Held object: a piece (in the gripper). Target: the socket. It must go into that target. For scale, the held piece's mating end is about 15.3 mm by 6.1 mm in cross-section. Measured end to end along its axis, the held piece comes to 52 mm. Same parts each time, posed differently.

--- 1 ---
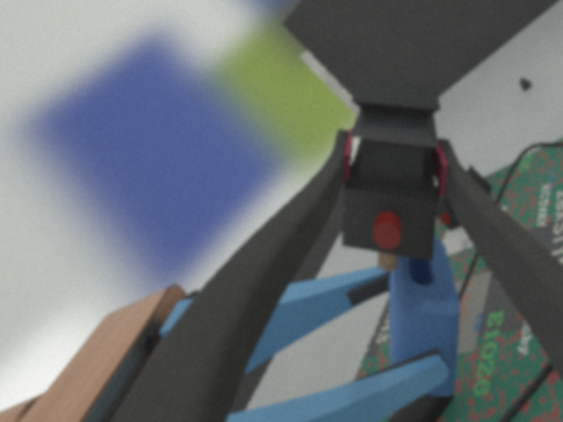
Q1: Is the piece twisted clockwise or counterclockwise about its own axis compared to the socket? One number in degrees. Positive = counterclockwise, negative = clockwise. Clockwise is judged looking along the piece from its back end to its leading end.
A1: -5
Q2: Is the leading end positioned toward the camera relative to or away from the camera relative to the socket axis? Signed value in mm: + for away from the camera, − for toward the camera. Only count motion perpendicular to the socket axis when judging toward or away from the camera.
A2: 0.4
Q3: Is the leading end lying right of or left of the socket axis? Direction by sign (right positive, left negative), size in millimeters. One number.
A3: -10.0
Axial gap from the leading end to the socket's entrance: 0.9 mm

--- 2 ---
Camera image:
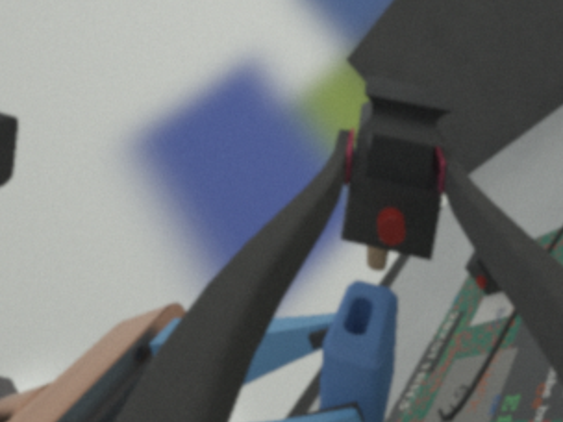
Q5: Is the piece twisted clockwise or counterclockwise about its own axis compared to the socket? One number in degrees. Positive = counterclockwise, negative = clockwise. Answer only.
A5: 12
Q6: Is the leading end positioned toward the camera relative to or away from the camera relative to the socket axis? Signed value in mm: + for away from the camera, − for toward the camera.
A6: -0.5
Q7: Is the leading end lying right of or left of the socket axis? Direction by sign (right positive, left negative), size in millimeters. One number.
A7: 4.0
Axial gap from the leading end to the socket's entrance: 18.8 mm

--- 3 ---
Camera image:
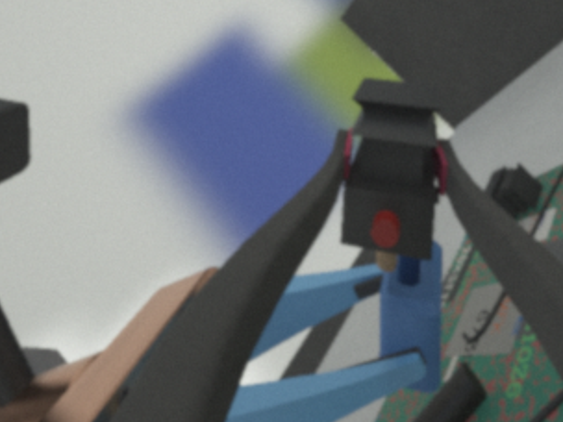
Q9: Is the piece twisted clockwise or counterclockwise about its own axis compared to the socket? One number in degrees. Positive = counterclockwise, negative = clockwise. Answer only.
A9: 3
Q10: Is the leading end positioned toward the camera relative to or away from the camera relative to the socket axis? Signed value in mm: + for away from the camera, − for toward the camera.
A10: -3.3
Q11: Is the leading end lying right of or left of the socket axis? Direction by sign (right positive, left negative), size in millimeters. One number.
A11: -6.9
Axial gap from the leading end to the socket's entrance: 5.1 mm

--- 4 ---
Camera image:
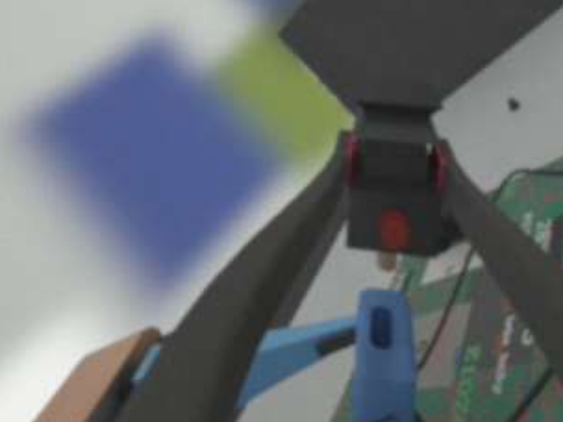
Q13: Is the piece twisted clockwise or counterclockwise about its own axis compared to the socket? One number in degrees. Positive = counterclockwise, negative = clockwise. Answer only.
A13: 0
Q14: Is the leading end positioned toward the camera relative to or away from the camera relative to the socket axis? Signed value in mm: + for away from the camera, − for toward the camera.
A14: 0.0
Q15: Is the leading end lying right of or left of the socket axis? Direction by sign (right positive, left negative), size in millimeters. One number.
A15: 0.0
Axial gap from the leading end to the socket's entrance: 22.6 mm
